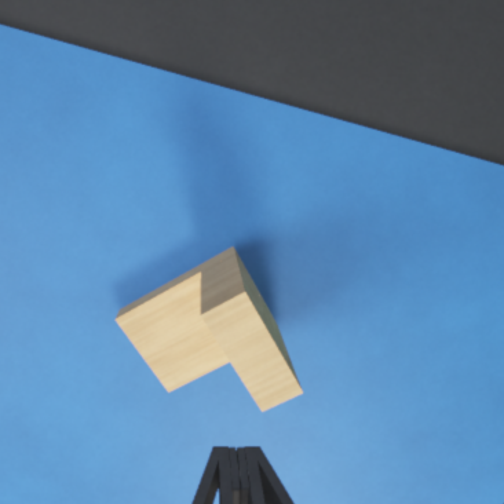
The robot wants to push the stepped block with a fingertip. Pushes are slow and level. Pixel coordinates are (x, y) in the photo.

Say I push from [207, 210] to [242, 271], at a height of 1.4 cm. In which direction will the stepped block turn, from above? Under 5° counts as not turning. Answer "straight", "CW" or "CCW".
CW
